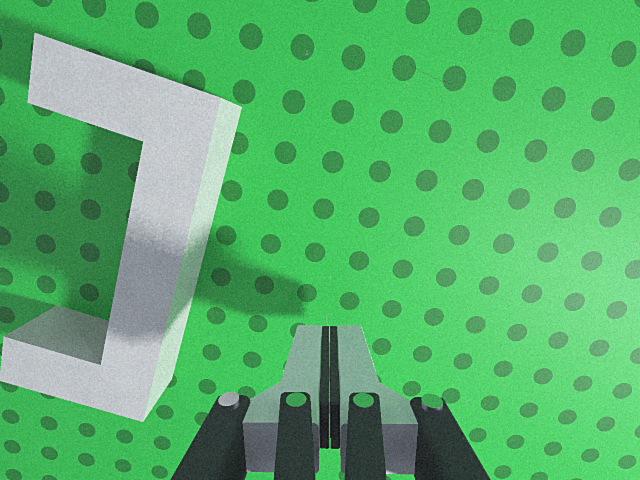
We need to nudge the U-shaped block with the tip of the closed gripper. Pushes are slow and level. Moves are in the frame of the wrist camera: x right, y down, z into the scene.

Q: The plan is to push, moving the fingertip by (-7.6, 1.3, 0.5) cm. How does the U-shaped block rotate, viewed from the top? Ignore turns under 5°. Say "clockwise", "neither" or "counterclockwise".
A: clockwise
